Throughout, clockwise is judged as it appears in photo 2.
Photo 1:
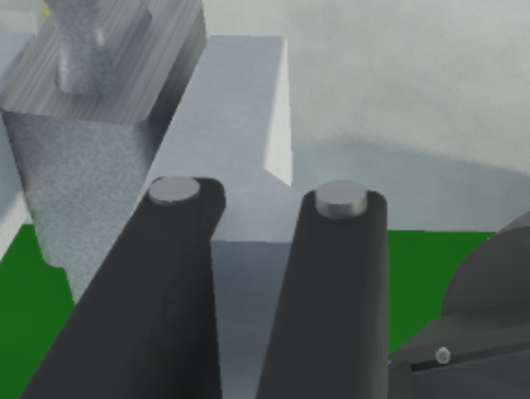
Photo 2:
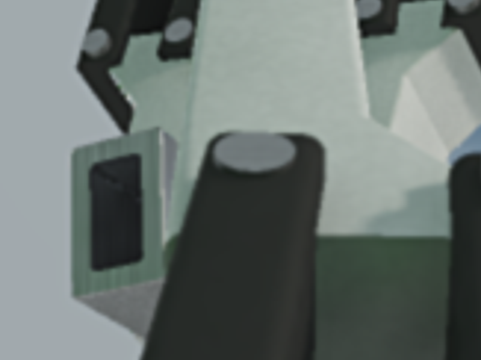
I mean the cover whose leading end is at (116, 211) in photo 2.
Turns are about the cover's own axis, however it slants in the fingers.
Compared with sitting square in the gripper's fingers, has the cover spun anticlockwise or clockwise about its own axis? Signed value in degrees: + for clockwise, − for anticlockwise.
-8
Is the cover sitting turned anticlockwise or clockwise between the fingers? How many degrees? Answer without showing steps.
Anticlockwise, 8°
